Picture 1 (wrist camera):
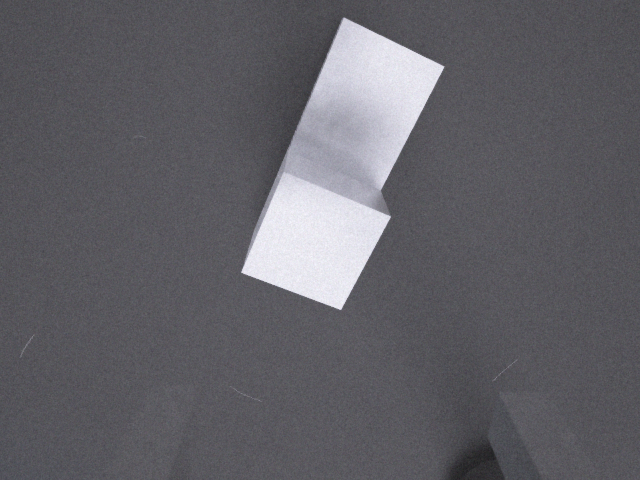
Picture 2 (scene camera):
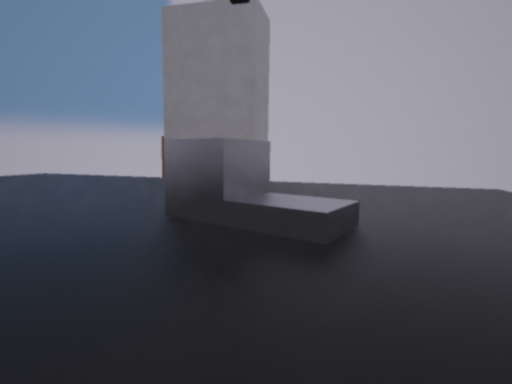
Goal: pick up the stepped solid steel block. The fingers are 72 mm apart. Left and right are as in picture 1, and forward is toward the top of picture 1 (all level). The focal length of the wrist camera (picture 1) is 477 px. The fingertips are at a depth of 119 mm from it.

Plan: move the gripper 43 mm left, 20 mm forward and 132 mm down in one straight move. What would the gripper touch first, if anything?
The stepped solid steel block
